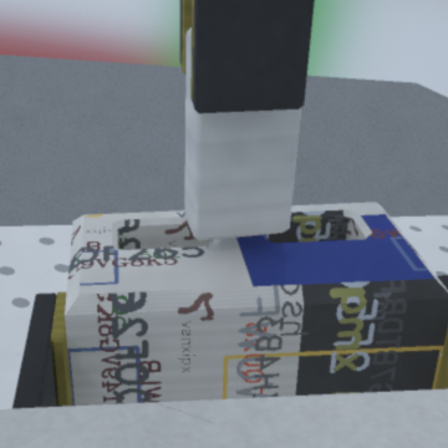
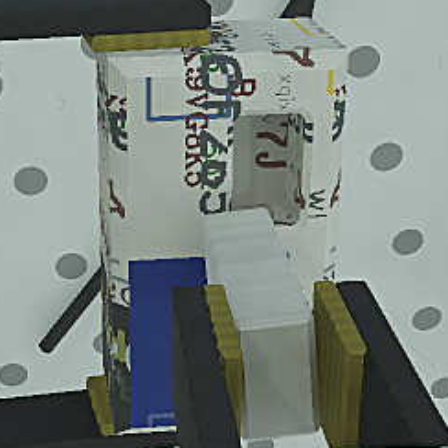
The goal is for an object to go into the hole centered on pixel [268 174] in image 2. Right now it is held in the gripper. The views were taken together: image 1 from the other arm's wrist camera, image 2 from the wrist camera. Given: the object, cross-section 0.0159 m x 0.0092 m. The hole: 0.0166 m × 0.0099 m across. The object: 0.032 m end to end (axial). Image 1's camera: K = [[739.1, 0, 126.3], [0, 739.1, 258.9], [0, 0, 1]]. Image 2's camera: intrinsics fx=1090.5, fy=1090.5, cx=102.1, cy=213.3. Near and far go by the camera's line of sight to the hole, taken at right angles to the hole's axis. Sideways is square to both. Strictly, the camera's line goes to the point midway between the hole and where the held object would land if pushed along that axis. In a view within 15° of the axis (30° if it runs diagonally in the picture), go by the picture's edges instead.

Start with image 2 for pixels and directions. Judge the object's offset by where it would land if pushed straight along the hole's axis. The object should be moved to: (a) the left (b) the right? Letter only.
b

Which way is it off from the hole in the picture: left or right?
Left

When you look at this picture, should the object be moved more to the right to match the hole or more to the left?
right

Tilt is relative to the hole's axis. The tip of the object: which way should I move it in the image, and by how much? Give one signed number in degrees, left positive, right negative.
3°

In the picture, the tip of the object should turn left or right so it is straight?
left

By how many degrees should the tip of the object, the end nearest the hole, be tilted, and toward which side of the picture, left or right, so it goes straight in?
3° to the left

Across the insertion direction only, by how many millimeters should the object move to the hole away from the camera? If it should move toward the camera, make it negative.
-7.9 mm

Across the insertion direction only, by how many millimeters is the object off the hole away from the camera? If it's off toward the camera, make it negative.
+7.9 mm

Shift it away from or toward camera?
Toward

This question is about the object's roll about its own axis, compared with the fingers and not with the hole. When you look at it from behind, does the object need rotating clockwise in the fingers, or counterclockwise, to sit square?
clockwise

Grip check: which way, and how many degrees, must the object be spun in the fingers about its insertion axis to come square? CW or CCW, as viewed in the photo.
CW 6°

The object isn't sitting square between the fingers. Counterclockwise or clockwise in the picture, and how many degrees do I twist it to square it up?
Clockwise, 6°

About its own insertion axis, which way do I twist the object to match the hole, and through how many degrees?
Clockwise, through 6 degrees.
